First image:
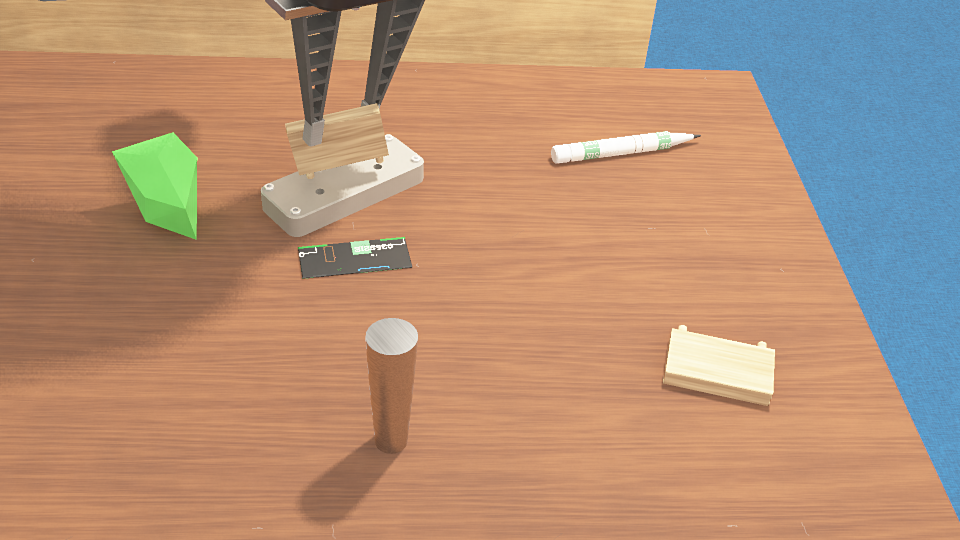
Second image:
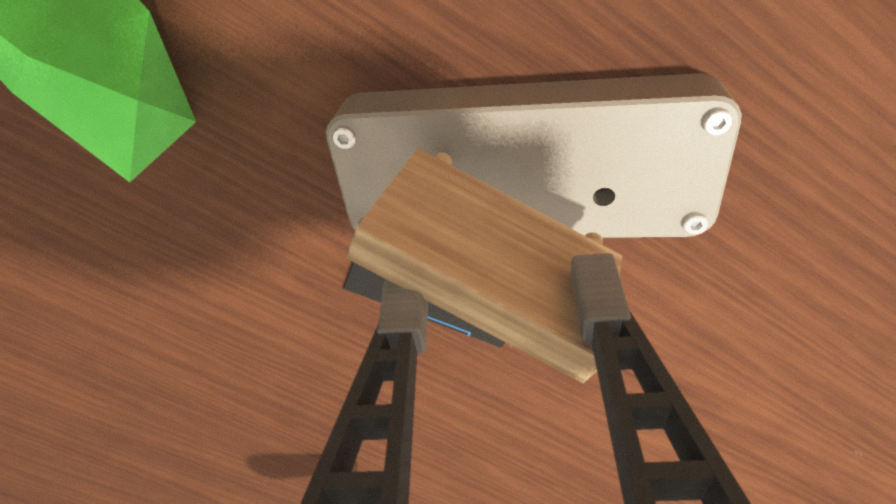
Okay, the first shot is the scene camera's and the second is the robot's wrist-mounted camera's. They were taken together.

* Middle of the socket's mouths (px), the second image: (520, 198)

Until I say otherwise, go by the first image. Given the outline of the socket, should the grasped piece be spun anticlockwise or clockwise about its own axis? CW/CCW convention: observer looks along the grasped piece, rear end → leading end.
Anticlockwise

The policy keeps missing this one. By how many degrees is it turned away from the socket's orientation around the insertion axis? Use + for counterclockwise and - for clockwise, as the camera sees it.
-28°
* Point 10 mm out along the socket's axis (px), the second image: (519, 220)
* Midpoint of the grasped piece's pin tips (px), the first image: (345, 169)
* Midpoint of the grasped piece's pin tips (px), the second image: (518, 199)

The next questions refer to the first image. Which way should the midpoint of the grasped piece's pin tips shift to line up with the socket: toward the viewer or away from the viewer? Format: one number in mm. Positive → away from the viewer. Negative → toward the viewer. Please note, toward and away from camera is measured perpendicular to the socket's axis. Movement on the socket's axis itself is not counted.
-2.6
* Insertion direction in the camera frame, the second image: [0.13, -0.62, 0.77]

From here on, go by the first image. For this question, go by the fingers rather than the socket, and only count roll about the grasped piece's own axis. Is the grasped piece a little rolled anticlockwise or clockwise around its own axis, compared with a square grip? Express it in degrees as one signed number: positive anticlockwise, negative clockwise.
-28
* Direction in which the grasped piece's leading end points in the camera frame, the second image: [0.32, -0.60, 0.73]
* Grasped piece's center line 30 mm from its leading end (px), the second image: (486, 276)

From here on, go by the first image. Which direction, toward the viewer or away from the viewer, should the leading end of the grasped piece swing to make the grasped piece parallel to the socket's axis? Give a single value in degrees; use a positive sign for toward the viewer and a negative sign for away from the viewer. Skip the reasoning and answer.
6

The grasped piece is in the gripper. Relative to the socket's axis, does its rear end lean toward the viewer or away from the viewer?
Toward
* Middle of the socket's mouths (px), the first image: (349, 178)
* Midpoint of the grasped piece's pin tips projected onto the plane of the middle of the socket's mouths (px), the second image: (519, 187)
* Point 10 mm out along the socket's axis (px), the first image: (348, 165)

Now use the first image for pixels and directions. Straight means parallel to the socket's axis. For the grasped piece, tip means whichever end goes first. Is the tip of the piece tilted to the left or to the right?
The tip is tilted to the right.
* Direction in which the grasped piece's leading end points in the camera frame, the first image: [0.09, 0.66, 0.75]
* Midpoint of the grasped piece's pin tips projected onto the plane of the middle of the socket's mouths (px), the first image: (345, 176)
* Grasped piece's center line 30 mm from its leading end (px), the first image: (335, 131)
